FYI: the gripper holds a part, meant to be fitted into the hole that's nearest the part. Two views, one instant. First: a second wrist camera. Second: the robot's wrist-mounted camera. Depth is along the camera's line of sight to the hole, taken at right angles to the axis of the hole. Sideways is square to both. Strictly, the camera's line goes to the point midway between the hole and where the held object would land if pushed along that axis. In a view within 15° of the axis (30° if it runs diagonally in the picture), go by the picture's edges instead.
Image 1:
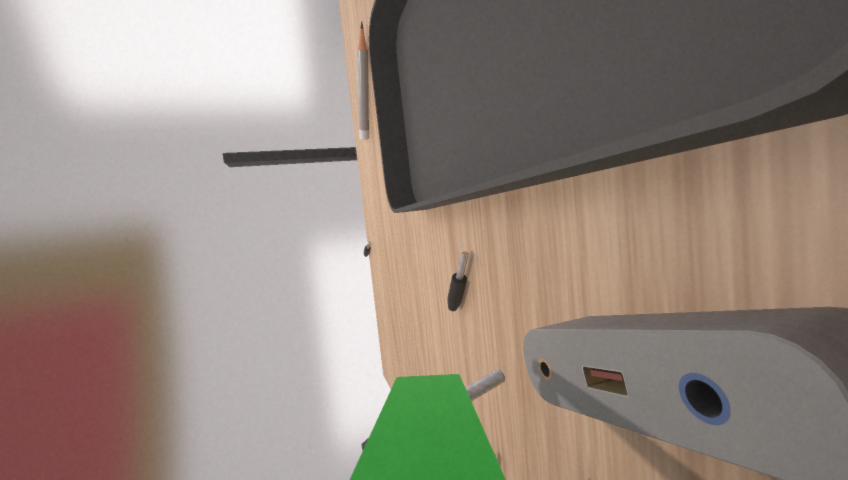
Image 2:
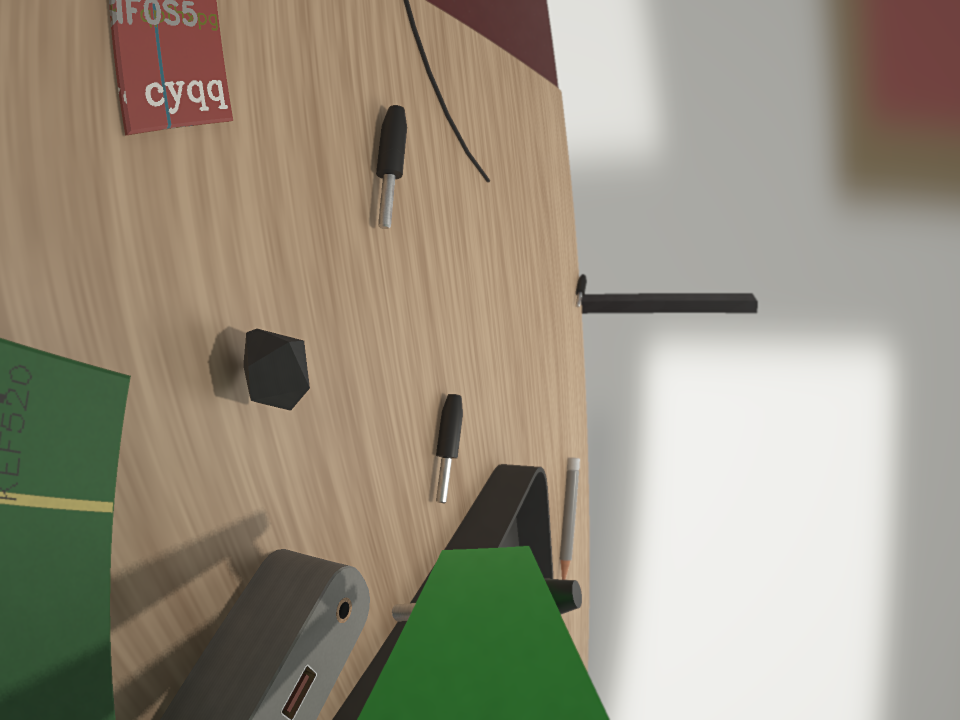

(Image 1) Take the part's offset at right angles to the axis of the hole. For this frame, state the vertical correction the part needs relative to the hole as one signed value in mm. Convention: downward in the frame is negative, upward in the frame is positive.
-1.7 mm
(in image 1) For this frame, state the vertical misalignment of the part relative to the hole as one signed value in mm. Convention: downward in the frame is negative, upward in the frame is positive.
+1.7 mm
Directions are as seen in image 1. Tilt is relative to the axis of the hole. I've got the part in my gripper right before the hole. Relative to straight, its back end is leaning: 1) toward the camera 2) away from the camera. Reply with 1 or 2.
2
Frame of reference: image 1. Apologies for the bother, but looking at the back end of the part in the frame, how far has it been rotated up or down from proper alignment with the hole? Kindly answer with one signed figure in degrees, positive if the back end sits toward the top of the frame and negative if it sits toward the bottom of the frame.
-14°
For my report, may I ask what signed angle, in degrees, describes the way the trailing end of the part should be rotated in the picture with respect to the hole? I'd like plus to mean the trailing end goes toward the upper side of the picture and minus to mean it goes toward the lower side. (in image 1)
+14°
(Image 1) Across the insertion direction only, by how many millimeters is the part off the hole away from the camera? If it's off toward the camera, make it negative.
+2.9 mm
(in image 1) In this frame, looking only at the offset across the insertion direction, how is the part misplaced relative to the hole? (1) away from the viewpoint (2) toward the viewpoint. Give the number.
1
